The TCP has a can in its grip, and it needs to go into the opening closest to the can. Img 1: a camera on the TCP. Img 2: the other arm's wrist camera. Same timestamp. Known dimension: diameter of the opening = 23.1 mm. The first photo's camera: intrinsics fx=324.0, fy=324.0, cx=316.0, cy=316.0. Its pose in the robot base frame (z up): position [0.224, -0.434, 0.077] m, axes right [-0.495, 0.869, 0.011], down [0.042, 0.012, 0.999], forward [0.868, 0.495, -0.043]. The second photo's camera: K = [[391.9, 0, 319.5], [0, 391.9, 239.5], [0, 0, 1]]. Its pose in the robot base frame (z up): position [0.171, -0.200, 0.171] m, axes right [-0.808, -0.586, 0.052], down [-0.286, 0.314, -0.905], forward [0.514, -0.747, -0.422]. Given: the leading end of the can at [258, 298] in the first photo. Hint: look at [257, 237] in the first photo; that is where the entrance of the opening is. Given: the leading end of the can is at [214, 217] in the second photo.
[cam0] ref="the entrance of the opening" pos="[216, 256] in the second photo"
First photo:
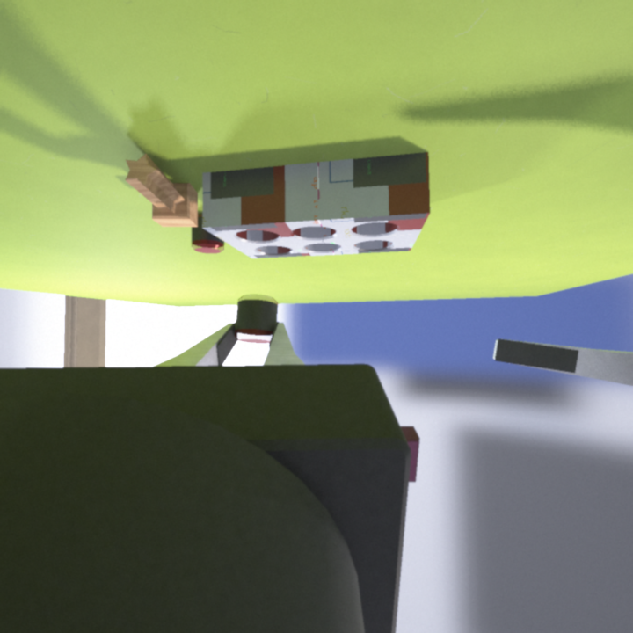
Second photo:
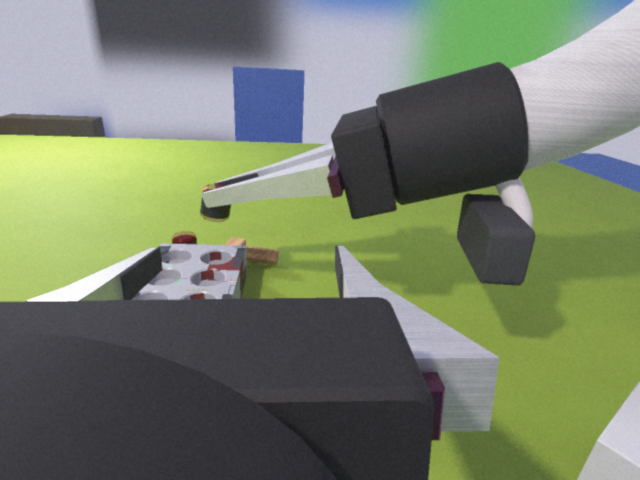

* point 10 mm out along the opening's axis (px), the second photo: [215, 245]
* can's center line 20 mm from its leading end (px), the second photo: [218, 192]
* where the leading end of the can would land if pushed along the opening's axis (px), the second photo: [217, 257]
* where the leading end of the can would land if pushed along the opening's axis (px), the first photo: [258, 236]

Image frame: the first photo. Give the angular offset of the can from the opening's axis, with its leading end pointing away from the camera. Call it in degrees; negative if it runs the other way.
10

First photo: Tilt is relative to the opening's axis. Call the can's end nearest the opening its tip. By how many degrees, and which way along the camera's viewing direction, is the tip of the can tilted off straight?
10° away from the camera

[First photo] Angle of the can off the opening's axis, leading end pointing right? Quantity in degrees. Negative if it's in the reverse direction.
5

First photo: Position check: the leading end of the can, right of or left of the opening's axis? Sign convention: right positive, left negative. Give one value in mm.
0
